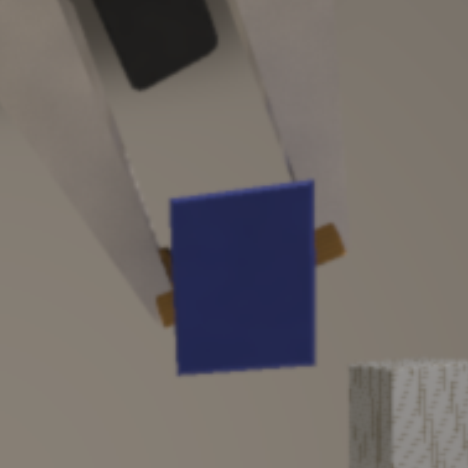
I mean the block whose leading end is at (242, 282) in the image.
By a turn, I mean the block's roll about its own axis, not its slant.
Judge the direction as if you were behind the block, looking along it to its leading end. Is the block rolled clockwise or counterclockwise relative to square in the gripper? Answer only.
Counterclockwise
